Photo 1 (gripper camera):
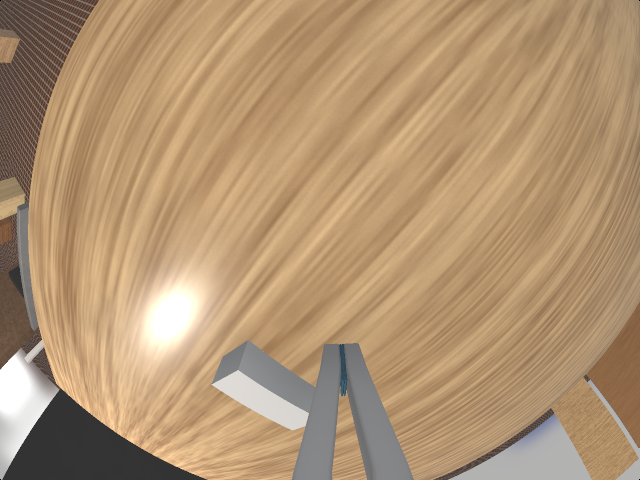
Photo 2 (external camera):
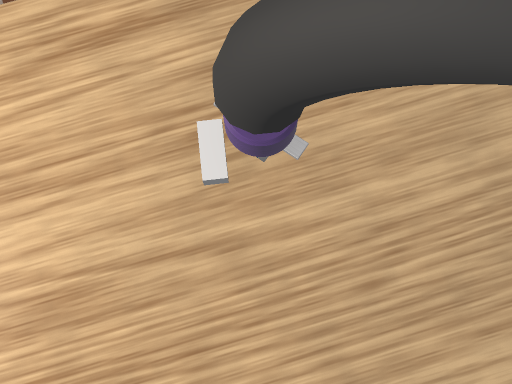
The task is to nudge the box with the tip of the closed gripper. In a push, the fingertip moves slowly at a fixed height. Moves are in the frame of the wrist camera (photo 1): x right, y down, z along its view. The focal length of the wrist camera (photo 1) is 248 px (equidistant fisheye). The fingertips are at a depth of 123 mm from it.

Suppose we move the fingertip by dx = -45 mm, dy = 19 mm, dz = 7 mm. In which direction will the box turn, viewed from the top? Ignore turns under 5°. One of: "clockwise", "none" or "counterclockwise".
counterclockwise

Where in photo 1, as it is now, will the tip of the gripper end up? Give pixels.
(262, 372)
